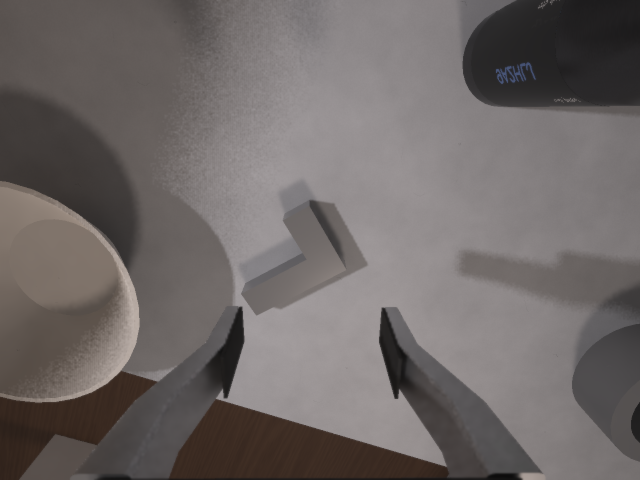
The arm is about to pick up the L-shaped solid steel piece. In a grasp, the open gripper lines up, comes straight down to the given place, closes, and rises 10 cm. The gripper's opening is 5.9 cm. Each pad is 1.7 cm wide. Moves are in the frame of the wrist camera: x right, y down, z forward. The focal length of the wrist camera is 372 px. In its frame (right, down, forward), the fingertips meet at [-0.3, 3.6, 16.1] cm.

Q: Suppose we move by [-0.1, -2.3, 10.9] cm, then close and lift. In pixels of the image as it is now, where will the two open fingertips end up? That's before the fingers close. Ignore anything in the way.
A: [273, 257] and [354, 258]

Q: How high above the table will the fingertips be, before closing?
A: 2.7 cm

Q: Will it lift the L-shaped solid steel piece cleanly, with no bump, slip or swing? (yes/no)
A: no

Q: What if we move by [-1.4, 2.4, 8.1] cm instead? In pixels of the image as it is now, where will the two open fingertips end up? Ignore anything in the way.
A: [247, 333] and [338, 334]

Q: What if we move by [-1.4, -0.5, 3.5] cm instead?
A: [230, 299] and [342, 300]
